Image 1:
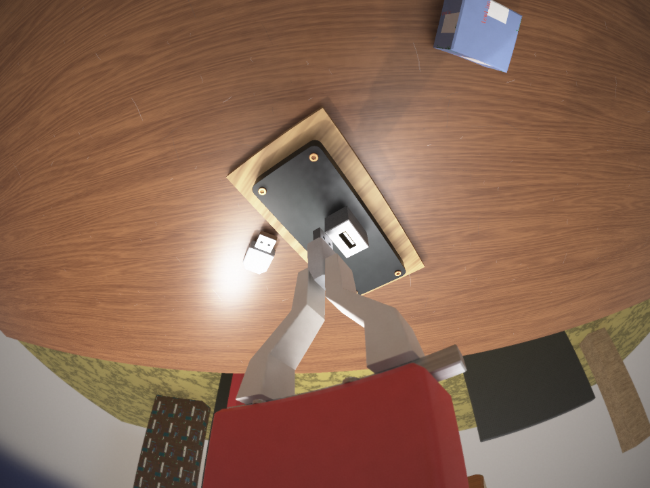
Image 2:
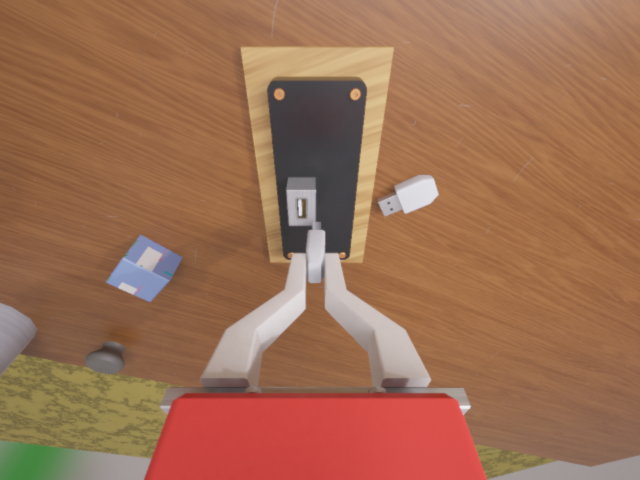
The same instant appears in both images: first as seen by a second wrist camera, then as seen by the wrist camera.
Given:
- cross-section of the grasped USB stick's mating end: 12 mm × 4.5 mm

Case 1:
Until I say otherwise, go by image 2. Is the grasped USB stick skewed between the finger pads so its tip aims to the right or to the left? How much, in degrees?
2° right
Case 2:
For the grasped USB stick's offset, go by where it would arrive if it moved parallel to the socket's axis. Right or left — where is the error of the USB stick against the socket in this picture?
Right
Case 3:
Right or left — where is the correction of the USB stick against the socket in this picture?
Left
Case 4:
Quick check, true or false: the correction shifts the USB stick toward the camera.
True
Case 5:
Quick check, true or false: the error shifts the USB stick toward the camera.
False
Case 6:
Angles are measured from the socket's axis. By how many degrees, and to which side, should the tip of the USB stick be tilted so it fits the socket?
2° to the left
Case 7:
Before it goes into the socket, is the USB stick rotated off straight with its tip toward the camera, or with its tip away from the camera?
It's rotated with its tip away from the camera.
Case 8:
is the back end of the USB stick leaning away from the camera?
no
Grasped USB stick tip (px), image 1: [322, 236]
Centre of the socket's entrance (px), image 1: [347, 240]
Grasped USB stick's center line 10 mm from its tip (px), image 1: [323, 248]
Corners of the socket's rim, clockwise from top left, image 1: [337, 234], [345, 230], [356, 245], [349, 249]
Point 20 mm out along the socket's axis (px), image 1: [350, 264]
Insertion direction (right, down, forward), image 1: [0.00, -0.63, 0.78]
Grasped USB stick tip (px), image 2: [317, 230]
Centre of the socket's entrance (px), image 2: [301, 208]
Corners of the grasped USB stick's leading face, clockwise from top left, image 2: [312, 221], [321, 221], [320, 239], [313, 239]
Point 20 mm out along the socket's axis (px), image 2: [300, 231]
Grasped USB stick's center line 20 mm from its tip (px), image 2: [315, 253]
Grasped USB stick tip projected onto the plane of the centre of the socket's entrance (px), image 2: [317, 227]
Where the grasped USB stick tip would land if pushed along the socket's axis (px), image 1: [322, 232]
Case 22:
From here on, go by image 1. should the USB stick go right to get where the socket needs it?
yes
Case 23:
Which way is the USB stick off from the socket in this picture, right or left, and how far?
Left, 13.3 mm
